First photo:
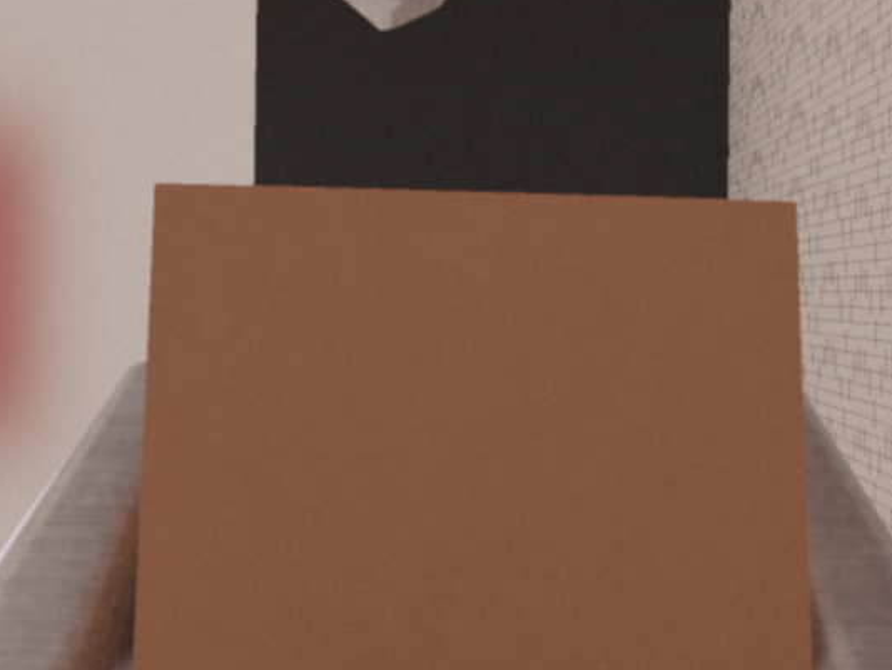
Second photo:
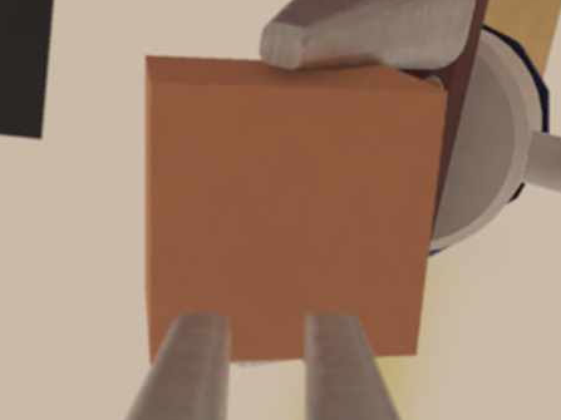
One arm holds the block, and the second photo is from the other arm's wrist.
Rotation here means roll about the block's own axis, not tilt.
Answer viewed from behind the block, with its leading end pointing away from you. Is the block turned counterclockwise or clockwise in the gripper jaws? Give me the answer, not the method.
Clockwise
